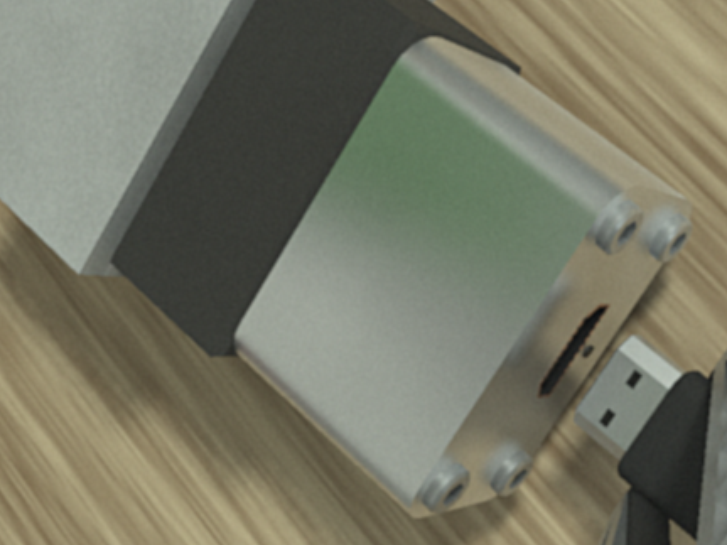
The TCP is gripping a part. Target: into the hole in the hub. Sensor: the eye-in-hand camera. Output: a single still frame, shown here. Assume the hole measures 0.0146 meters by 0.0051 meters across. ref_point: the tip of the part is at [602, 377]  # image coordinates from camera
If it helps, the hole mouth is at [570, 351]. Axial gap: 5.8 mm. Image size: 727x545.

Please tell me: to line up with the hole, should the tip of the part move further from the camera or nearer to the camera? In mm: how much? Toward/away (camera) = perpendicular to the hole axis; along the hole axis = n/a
0 mm
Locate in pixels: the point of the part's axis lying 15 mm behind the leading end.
[691, 450]
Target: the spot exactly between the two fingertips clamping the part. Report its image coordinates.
[688, 440]
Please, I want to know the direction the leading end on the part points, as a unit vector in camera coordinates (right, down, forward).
[-0.74, -0.58, 0.32]
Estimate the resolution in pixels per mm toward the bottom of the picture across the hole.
7.6
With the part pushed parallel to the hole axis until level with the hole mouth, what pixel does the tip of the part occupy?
[570, 351]
